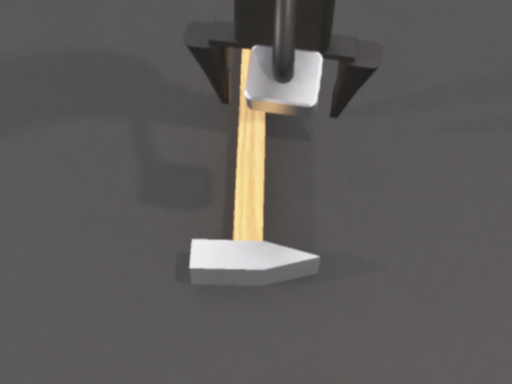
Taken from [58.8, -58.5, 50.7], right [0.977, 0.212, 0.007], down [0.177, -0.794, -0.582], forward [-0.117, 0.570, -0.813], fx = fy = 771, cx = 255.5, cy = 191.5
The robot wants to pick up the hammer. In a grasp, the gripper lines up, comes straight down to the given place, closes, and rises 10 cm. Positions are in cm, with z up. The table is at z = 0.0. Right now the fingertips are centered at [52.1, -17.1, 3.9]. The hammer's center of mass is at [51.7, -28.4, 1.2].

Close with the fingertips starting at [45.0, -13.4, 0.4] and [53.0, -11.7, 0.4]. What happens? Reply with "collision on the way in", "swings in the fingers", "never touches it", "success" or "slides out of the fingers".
swings in the fingers
